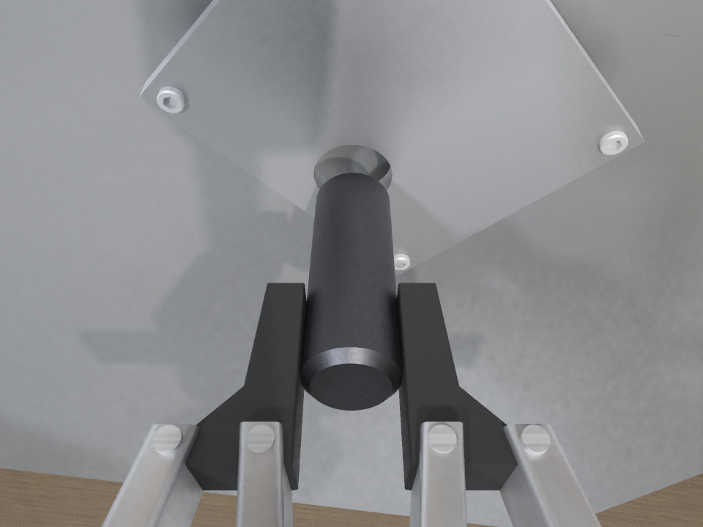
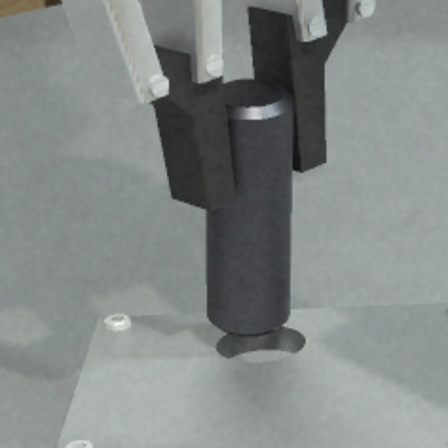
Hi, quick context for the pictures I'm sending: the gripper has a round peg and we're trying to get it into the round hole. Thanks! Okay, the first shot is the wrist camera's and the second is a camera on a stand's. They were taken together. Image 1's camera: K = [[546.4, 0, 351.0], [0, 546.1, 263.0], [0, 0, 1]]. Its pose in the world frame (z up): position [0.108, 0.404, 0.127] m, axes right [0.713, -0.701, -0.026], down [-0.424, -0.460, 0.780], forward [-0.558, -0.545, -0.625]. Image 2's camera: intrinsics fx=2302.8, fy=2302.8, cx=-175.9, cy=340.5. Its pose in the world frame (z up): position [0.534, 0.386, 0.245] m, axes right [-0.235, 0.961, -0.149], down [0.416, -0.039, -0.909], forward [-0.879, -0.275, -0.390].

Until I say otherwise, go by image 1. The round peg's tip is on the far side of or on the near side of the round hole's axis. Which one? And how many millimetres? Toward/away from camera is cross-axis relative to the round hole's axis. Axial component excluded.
3.6 mm to the far side
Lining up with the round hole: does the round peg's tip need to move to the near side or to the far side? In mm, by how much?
3.6 mm to the near side
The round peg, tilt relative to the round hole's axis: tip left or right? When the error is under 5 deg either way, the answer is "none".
none
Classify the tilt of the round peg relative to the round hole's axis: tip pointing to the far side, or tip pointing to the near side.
Far side
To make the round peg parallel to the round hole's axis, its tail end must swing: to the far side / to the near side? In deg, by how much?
8 deg to the far side
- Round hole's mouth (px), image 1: (352, 176)
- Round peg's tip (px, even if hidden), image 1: (352, 199)
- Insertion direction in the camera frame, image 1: [0.03, -0.78, 0.63]
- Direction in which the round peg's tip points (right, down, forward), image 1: [0.01, -0.68, 0.73]
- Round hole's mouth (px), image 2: (260, 343)
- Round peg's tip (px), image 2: (248, 320)
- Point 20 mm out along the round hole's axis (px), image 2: (254, 264)
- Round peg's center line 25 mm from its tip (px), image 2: (248, 226)
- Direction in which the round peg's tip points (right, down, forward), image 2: [0.09, 0.86, 0.51]
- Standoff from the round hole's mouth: 5.0 mm
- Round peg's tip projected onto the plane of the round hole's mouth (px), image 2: (249, 339)
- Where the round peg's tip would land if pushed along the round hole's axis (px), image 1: (353, 186)
